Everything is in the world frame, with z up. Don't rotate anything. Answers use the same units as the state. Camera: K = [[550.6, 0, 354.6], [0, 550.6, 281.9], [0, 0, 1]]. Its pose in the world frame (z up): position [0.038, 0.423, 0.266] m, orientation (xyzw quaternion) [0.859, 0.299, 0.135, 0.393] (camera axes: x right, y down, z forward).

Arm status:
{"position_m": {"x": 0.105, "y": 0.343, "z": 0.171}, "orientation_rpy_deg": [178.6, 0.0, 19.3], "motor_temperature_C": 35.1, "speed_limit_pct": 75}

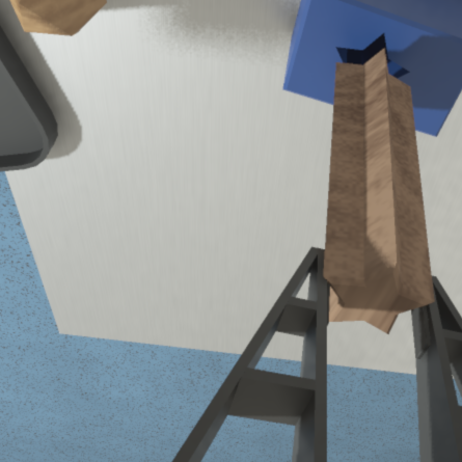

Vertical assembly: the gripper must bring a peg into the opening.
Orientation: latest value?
[178.6, 0.0, 19.3]

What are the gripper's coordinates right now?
{"x": 0.105, "y": 0.343, "z": 0.171}
